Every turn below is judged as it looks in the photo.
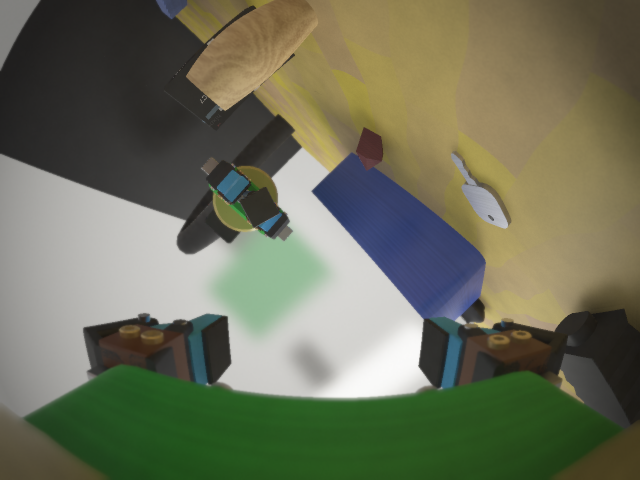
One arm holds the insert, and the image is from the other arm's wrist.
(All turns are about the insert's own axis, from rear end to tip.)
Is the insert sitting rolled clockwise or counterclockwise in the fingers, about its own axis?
clockwise
